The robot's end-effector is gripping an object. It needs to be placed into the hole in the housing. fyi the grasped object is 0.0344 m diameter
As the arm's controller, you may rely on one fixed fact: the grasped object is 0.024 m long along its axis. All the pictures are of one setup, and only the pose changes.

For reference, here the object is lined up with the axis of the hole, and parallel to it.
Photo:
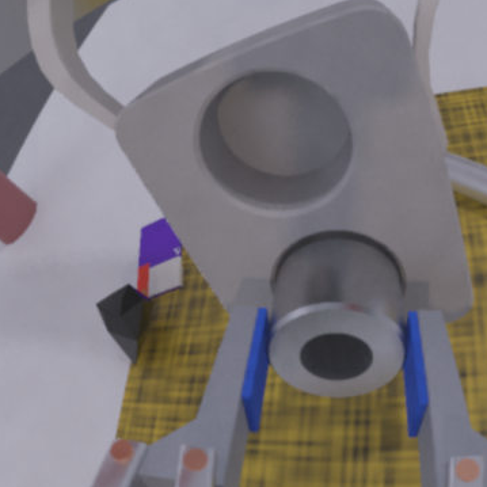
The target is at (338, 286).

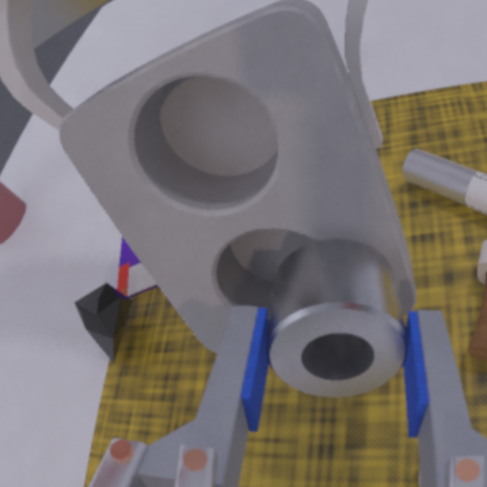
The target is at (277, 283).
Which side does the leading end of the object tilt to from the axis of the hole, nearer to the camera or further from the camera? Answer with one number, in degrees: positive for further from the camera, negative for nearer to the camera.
0

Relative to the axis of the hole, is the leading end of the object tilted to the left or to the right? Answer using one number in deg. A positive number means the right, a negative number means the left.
-3

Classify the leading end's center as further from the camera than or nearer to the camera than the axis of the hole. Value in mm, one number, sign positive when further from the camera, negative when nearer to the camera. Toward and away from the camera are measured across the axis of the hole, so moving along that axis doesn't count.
-2

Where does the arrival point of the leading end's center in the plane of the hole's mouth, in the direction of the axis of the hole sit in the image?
(334, 285)

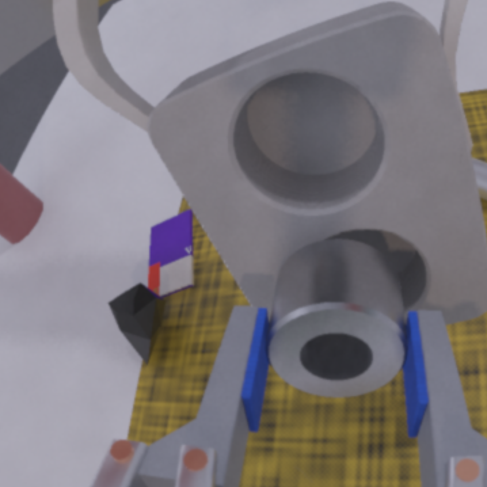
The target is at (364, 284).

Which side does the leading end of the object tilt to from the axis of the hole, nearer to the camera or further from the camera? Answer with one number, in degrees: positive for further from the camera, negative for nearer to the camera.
0

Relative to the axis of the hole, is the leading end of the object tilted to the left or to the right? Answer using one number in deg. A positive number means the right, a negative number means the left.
0

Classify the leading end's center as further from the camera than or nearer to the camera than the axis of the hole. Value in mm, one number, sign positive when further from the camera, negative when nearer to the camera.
-2

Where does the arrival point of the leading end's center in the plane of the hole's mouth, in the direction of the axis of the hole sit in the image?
(338, 280)

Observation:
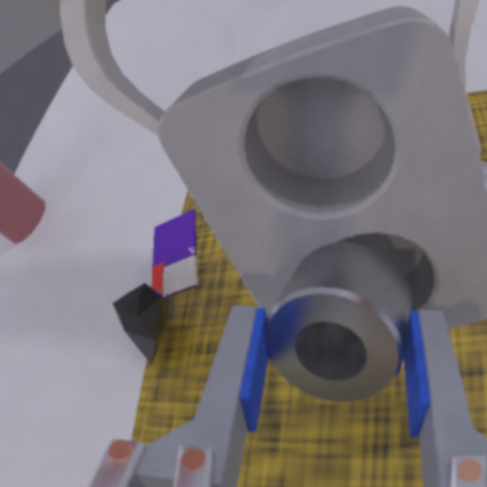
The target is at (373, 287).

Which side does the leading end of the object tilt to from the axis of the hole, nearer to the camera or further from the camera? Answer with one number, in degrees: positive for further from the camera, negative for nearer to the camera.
11

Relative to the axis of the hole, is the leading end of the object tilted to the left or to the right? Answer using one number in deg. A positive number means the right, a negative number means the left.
11

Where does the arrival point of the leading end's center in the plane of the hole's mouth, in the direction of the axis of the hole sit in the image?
(350, 287)

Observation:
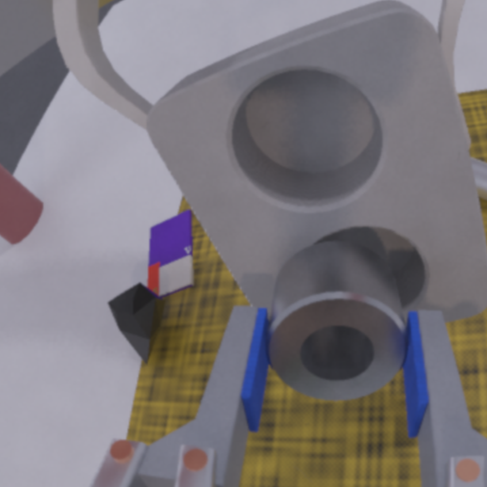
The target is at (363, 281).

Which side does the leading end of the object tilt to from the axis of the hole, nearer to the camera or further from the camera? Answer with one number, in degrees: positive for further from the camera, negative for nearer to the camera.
7

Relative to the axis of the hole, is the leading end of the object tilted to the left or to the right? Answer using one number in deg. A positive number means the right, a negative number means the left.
-2

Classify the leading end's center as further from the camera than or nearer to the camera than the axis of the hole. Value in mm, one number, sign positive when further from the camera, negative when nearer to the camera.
1

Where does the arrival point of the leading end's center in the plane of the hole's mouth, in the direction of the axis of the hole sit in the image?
(335, 284)

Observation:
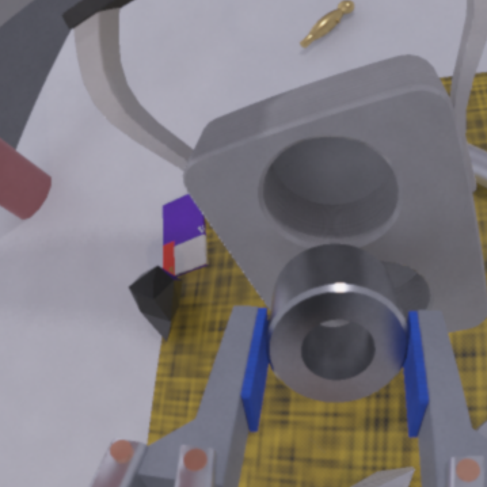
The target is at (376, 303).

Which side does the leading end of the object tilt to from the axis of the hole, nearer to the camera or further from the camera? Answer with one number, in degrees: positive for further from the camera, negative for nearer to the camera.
20

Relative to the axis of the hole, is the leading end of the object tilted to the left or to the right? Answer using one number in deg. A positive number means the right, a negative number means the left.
-5

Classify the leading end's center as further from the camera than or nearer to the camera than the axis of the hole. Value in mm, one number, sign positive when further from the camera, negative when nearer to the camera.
-17

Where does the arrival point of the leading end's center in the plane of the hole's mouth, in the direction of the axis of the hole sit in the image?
(334, 267)
